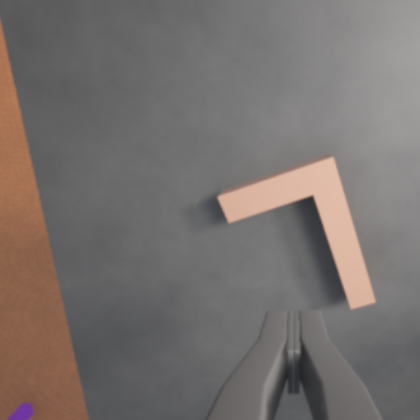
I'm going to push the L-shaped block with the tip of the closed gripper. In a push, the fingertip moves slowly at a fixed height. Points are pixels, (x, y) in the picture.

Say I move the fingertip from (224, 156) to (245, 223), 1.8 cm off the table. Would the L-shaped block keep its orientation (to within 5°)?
No
